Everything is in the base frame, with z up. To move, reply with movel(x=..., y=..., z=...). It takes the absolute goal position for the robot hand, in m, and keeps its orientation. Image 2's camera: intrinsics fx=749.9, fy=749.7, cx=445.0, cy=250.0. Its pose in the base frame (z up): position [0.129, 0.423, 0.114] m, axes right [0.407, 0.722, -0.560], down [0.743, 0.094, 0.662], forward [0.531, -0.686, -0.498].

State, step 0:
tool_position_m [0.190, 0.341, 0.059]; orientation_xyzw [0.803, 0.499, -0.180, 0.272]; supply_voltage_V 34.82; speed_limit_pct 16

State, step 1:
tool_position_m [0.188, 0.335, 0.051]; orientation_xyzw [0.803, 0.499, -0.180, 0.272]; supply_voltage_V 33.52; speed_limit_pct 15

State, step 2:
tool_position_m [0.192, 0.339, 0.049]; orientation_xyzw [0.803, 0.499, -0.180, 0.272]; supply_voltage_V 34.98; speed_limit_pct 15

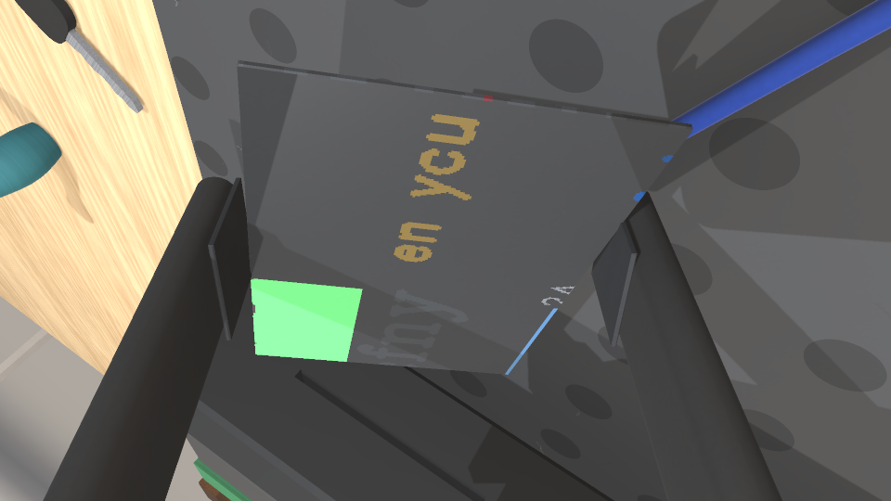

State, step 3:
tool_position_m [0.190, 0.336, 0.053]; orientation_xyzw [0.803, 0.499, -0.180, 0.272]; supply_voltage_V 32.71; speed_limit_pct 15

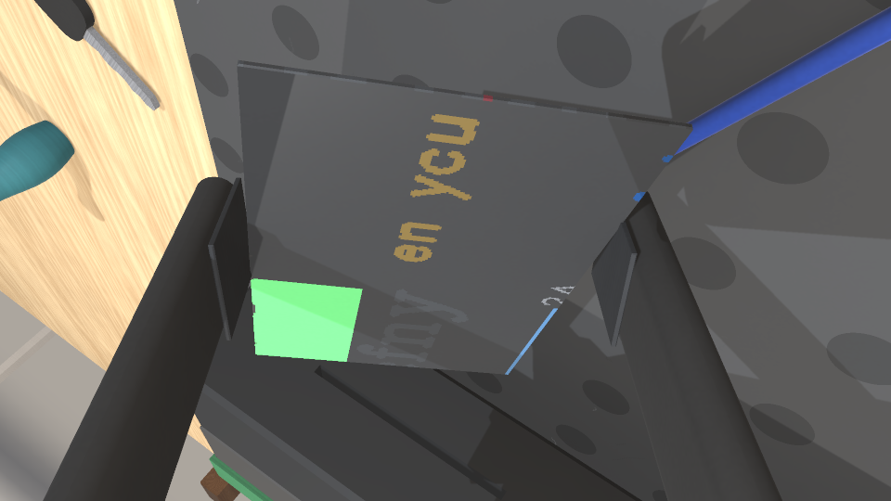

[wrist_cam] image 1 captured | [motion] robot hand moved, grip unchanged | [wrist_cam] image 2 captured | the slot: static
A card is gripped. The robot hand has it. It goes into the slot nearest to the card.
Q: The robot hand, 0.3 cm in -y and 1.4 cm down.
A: movel(x=0.190, y=0.333, z=0.039)
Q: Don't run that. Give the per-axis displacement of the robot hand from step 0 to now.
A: [0.000, -0.005, -0.006]
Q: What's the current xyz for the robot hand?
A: [0.190, 0.336, 0.053]
